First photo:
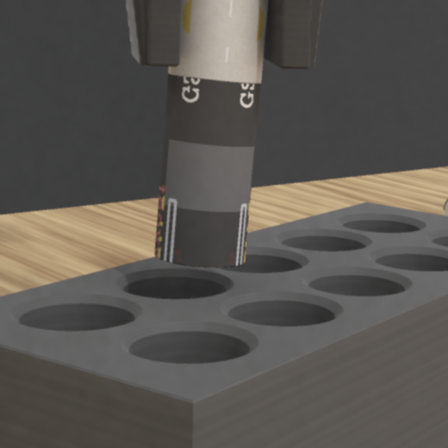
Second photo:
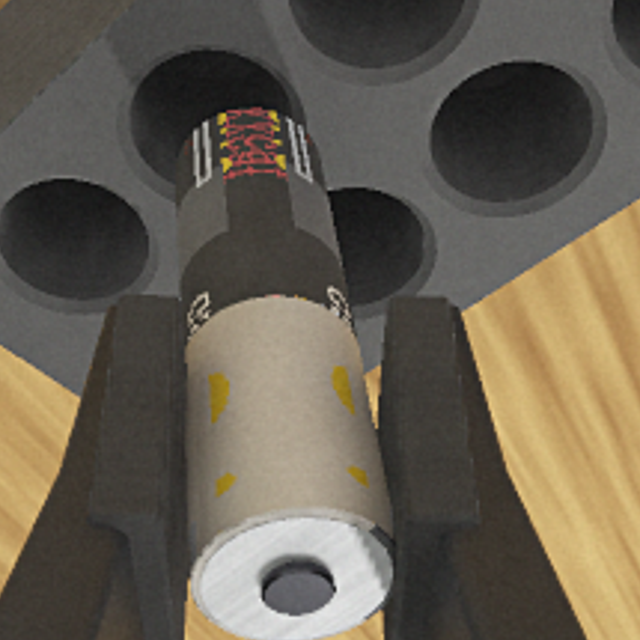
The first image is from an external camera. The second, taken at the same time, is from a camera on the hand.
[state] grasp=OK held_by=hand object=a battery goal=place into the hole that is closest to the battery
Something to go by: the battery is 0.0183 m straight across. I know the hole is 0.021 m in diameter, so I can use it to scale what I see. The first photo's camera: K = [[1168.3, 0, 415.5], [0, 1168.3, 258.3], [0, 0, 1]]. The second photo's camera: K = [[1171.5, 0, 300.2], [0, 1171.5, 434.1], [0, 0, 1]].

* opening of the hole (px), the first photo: (175, 283)
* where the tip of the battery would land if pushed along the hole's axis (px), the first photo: (199, 285)
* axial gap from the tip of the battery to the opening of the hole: 5.6 mm
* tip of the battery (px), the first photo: (199, 259)
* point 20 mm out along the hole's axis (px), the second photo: (206, 229)
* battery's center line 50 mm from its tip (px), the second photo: (282, 458)
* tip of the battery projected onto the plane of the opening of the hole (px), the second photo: (249, 148)
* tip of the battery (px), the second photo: (248, 173)

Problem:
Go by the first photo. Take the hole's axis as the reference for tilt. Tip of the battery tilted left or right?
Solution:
Left

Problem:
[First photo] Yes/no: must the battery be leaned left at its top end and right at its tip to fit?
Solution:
yes
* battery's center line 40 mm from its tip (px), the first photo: (216, 62)
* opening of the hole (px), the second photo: (211, 132)

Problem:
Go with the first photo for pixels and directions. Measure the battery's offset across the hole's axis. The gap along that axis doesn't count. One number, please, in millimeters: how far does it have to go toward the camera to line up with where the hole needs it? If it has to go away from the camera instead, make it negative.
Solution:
-1.8 mm

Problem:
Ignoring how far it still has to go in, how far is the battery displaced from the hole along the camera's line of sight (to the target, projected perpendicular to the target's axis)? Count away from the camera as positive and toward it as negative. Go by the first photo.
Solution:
-1.8 mm

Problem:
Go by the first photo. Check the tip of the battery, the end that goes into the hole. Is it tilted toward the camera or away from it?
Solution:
Toward the camera

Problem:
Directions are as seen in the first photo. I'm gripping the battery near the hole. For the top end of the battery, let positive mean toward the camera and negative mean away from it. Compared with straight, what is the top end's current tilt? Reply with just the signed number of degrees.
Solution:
-3.4
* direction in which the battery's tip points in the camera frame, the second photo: [-0.10, -0.70, 0.71]
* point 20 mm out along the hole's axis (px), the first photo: (176, 187)

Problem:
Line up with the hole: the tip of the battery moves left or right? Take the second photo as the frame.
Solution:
left

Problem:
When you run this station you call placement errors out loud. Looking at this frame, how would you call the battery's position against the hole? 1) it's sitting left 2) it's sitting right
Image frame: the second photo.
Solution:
2
